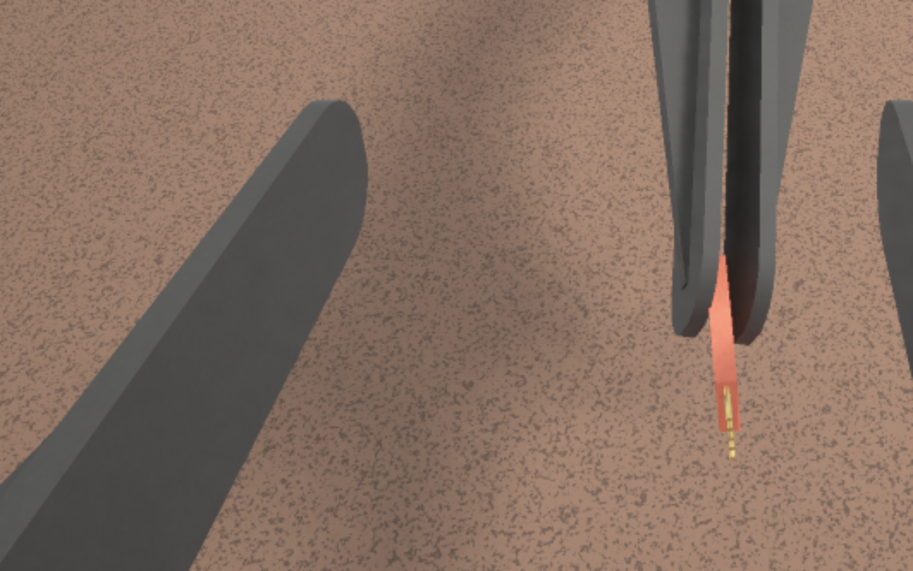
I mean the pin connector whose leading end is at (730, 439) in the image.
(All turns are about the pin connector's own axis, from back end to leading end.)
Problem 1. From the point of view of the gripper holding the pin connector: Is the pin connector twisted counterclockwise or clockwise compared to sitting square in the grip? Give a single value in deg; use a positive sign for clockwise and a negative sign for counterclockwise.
19
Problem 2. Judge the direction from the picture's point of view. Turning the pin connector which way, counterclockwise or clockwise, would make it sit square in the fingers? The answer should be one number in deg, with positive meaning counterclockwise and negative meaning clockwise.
-19
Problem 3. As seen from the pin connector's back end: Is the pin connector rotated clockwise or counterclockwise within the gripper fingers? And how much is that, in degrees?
Clockwise, 19 degrees
